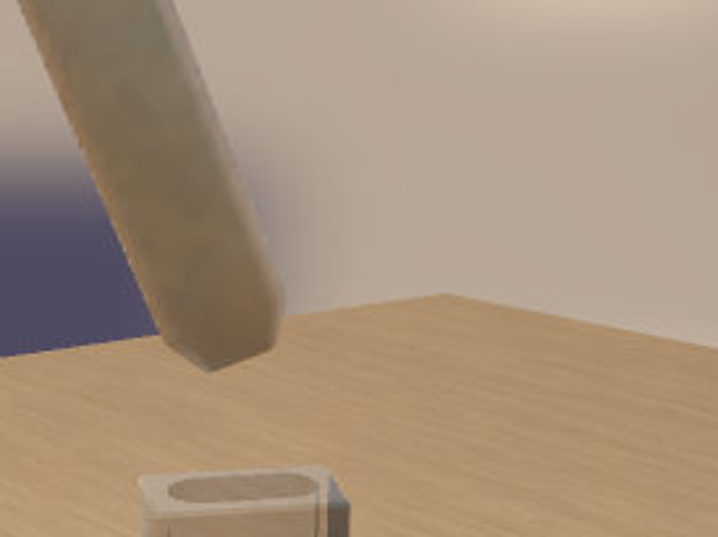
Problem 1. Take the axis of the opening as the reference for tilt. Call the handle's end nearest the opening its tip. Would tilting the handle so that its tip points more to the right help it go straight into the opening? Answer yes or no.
no
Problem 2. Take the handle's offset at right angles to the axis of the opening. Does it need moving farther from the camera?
No.
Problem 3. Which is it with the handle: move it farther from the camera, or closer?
Move it closer to the camera, 1.8 mm.
